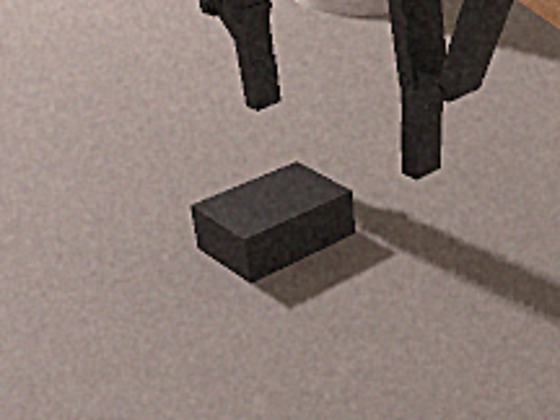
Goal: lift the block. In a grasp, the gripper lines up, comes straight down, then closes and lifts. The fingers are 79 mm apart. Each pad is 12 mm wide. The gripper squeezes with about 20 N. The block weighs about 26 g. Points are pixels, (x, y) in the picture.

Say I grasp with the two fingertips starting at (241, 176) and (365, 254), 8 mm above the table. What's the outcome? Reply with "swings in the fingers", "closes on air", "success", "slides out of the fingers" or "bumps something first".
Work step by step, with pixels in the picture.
Way in: clear.
The fingers overlap it by 10 mm from their tips.
Width at the pads: 33 mm
Once gripped, the pads press on it head-on.
Weight: about 26 g
Center of mass: (274, 219), 11 mm horizontally from the middle of where it's gripped
The pads can hold that.
Answer: success
